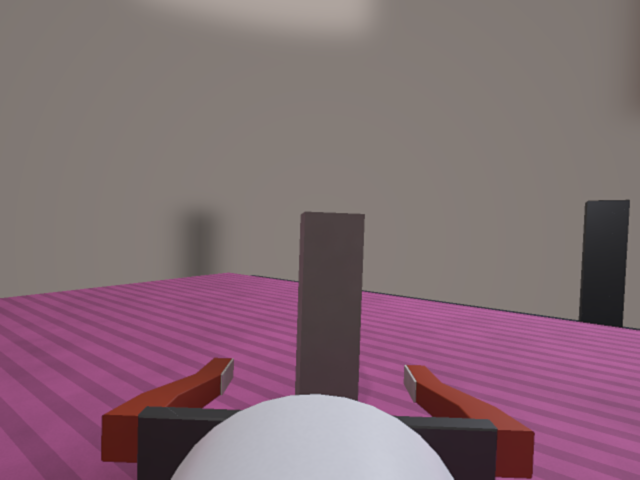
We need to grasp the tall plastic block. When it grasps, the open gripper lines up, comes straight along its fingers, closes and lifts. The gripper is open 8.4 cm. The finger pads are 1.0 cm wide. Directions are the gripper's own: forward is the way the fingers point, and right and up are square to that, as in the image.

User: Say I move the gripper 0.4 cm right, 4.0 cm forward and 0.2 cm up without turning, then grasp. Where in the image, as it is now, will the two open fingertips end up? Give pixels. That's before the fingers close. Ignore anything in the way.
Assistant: (258, 337) and (394, 342)

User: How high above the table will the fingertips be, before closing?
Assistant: 4.4 cm

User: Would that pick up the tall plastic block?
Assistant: Yes.

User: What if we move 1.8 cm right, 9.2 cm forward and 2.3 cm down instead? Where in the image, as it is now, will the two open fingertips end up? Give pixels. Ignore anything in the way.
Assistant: (288, 348) and (396, 352)

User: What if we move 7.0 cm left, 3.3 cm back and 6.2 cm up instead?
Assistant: (37, 240) and (251, 248)

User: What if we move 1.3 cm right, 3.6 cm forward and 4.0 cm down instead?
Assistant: (269, 409) and (407, 414)

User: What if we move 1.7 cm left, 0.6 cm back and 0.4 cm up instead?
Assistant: (194, 362) and (370, 369)
